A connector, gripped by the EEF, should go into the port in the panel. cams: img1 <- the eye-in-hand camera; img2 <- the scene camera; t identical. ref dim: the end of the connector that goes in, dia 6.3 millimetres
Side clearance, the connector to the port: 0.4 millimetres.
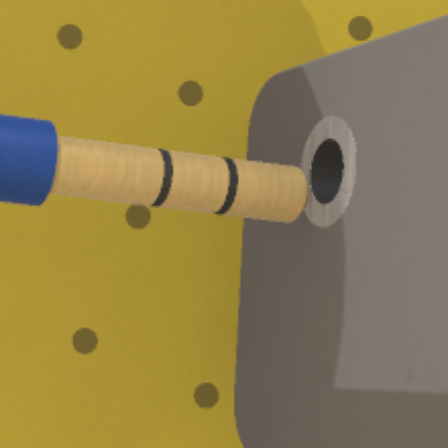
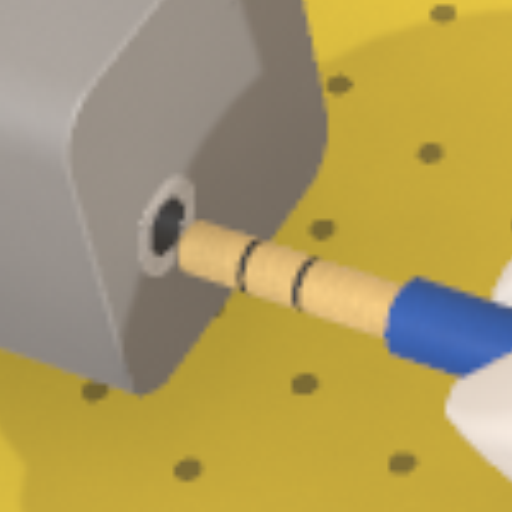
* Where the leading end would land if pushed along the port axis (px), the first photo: (301, 195)
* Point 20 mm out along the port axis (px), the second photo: (319, 276)
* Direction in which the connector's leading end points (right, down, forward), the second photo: [-0.90, -0.29, 0.33]
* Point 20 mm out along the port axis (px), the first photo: (146, 158)
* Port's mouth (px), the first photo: (326, 171)
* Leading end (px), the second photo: (188, 244)
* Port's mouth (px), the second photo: (166, 226)
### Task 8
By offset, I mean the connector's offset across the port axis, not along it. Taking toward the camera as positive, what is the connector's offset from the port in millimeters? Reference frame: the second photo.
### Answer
-5.8 mm
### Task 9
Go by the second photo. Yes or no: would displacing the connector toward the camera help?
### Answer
Yes
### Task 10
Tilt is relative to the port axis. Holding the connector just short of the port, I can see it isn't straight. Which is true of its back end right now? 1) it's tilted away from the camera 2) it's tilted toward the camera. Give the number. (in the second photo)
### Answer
2
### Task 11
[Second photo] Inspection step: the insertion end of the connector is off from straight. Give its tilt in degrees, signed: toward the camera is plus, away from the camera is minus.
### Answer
-4°
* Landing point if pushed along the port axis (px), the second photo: (185, 243)
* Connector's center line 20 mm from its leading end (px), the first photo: (129, 174)
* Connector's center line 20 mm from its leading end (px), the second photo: (333, 292)
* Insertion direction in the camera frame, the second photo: [-0.92, -0.30, 0.26]
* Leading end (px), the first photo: (298, 195)
